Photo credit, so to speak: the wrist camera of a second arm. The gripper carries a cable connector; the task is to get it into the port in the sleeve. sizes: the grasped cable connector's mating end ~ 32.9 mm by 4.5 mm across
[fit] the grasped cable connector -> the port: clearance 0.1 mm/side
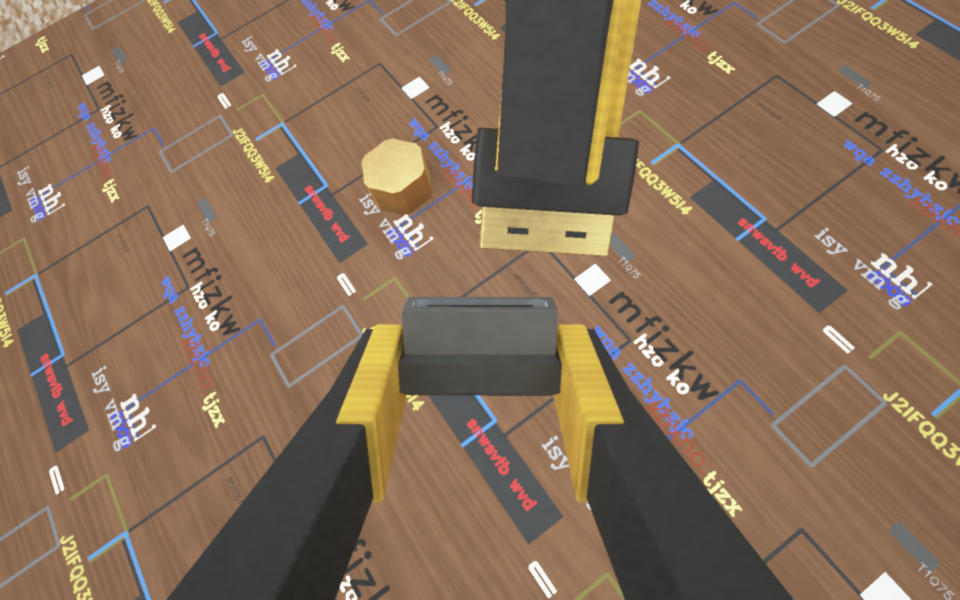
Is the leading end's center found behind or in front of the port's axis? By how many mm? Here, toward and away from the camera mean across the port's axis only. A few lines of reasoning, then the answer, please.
Leading end at [543, 249], port at [480, 303]
Gap along the axis ≈ 11.1 mm
Pushed straight in, it lands at [541, 290]
Its miss has a component of 14.0 px away from the viewer
Scale that way ≈ 1.39 px/mm
Offset = 14.0 / 1.39 = 10.1 mm
Answer: 10.1 mm behind

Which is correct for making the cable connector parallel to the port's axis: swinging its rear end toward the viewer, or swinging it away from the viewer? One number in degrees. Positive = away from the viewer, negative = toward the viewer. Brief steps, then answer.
Leading end at [543, 249]
10 mm back along its center line: [548, 211]
If it were straight, that would be at [545, 211]
The difference has a component of 0.2 px toward the viewer
At about 0.84 px/mm, that's 0.2 / 0.84 = 0.2 mm
Its rear end leans asin(0.2 / 10) = 1° that way, so its leading end points away from the viewer
Answer: 1

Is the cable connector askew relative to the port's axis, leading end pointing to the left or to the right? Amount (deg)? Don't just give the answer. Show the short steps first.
Leading end at [543, 249]
10 mm back along its center line: [548, 211]
If it were straight, that would be at [545, 211]
The difference has a component of 2.8 px to the right
At about 4.05 px/mm, that's 2.8 / 4.05 = 0.7 mm
Its rear end leans asin(0.7 / 10) = 4° that way, so its leading end points to the left
Answer: 4° left

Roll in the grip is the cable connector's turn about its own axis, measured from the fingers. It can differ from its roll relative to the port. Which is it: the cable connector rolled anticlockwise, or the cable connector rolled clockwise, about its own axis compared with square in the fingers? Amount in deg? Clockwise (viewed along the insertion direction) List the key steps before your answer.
Across its leading end, its midline runs from [479, 245] to [606, 253]
Square in the fingers, that would run from [483, 239] to [607, 261]
So it's rolled about 22° anticlockwise
Answer: 22° anticlockwise

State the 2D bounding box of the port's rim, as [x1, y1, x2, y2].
[411, 299, 548, 306]

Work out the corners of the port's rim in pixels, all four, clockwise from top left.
[414, 299], [545, 299], [548, 306], [411, 306]

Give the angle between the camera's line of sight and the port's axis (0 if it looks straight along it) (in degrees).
68

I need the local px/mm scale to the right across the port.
4.0

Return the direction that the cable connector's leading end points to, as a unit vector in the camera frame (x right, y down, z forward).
[-0.07, 0.92, 0.39]
